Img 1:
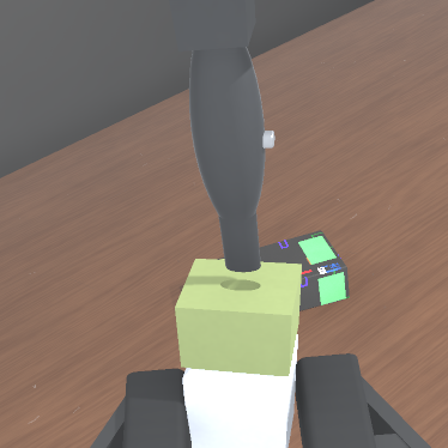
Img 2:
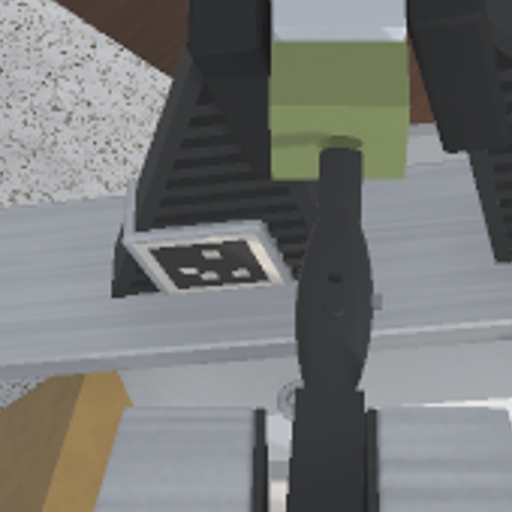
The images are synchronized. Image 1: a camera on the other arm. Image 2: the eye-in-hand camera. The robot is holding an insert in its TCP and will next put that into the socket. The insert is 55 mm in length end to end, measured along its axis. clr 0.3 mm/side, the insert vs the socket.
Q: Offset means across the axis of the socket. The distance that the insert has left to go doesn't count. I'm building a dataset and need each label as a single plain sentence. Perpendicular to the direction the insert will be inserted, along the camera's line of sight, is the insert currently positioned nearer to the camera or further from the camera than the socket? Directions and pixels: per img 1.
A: It is positioned further from the camera.
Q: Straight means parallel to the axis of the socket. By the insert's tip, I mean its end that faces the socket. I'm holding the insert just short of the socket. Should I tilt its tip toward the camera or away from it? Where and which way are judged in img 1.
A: Toward the camera.
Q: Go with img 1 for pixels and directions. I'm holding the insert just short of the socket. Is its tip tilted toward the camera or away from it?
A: Away from the camera.
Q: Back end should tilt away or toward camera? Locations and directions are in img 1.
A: away
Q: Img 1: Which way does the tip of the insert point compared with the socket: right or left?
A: Right
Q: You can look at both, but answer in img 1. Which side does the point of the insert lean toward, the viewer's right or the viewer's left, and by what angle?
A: The viewer's right, 4°
